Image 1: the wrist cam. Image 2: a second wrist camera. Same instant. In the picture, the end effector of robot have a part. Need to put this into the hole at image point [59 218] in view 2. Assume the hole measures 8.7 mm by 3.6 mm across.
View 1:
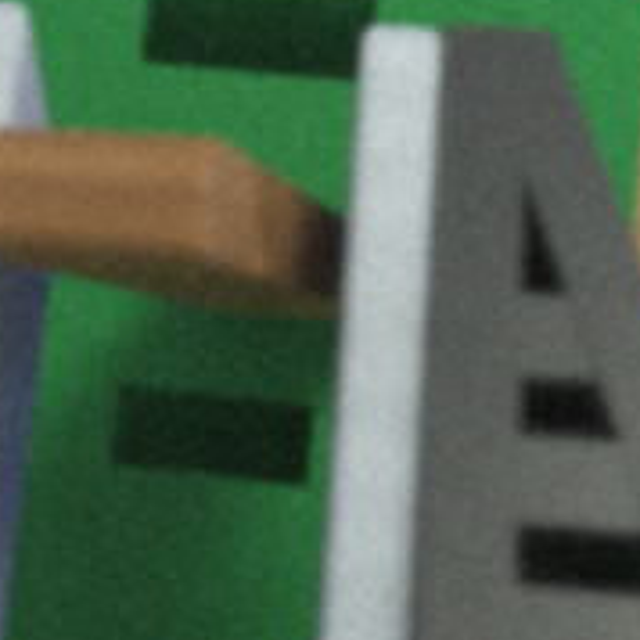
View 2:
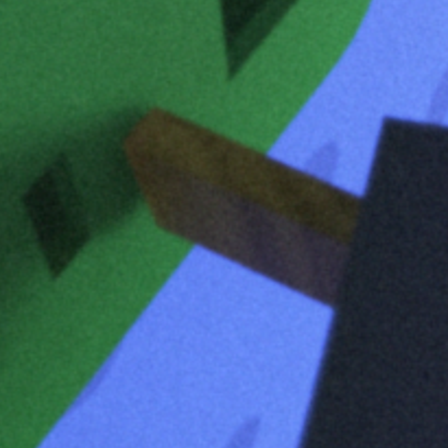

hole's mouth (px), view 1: (211, 435)
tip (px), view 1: (301, 279)
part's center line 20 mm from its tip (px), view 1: (202, 242)
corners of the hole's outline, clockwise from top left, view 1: (118, 382), (315, 405), (306, 488), (109, 464)
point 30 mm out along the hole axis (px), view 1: (108, 445)
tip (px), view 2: (151, 166)
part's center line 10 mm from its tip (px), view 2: (291, 230)
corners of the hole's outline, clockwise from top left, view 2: (64, 148), (92, 237), (54, 282), (21, 196)
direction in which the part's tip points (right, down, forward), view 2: [-0.87, -0.40, 0.29]
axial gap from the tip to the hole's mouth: 1 mm
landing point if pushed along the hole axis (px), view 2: (143, 162)
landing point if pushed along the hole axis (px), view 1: (302, 280)

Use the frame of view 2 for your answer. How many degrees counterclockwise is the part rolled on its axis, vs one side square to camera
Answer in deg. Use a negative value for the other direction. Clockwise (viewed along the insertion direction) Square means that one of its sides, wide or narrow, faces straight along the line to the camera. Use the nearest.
-27

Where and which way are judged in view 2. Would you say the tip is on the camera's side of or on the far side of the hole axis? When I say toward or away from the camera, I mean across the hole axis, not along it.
far side

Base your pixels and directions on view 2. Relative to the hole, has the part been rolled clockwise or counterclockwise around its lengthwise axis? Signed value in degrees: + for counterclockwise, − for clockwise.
2

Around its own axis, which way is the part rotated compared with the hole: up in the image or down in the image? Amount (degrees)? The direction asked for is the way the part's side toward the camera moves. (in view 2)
2° down

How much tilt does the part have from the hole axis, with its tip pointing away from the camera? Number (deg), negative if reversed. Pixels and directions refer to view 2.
6

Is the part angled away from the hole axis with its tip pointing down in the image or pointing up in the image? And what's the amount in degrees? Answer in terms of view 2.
2° down

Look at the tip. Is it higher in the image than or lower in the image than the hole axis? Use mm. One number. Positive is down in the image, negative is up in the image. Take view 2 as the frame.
-5

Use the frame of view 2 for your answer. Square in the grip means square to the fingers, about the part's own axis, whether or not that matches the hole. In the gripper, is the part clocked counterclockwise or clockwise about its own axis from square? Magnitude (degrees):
0°
